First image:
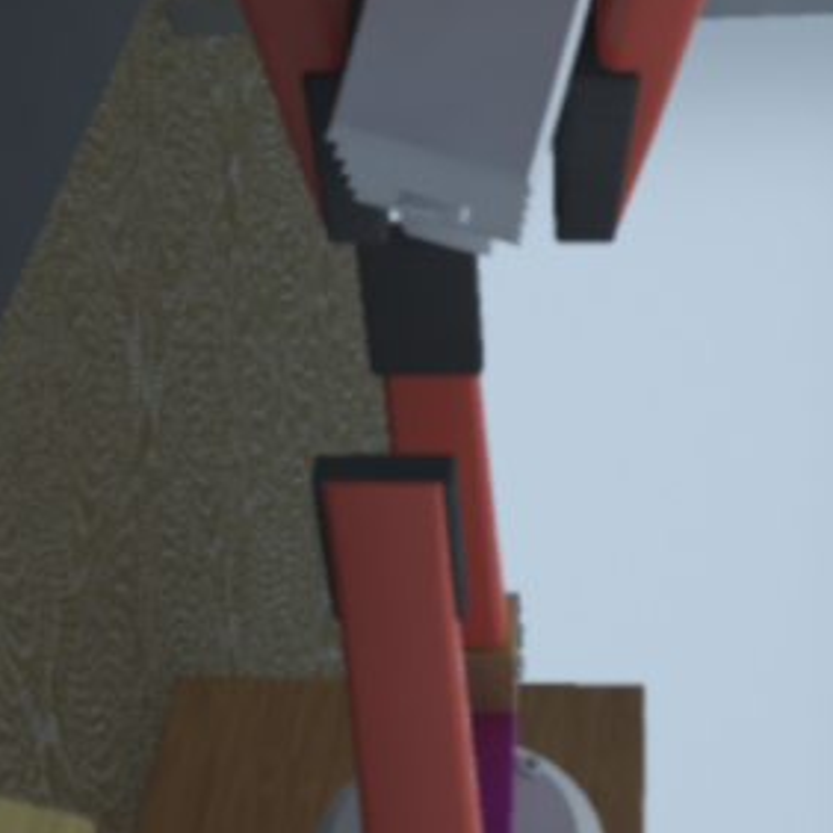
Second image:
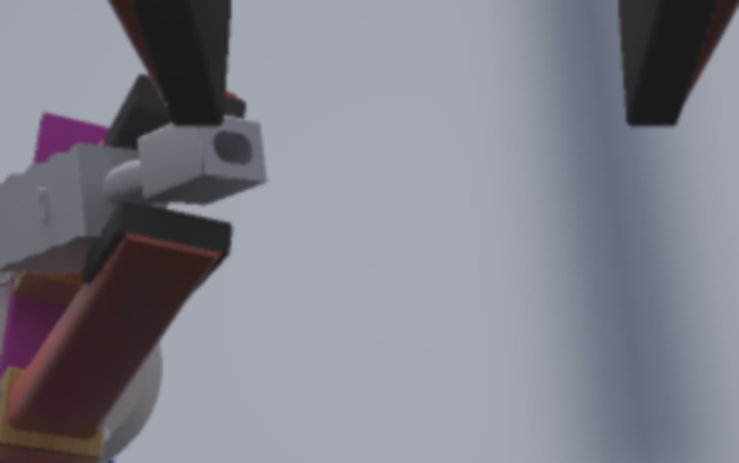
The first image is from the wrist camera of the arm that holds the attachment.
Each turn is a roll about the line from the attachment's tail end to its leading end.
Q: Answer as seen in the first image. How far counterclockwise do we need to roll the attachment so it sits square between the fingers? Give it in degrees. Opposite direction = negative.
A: 16

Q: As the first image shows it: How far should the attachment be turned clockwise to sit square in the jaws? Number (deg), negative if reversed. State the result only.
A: -16

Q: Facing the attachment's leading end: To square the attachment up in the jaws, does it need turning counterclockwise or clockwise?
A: Clockwise

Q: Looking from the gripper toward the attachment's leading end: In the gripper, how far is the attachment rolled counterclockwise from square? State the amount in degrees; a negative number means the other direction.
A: -16
